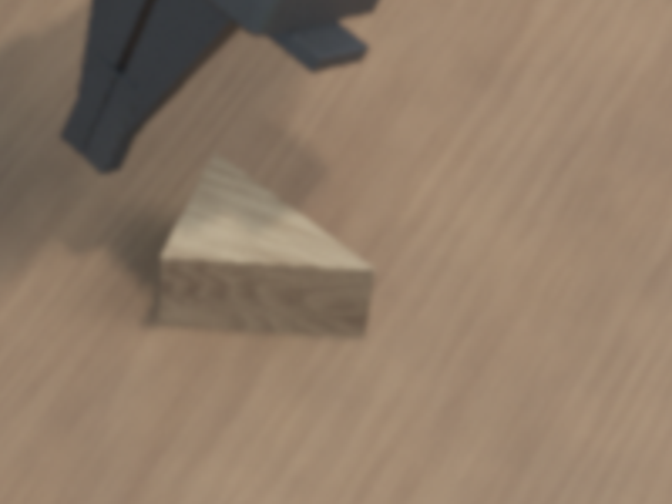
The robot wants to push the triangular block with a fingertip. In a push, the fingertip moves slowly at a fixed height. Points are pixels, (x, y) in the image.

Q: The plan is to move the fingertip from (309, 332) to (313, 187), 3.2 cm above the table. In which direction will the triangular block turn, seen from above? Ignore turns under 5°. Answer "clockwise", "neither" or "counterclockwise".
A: counterclockwise

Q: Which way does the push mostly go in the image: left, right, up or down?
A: up
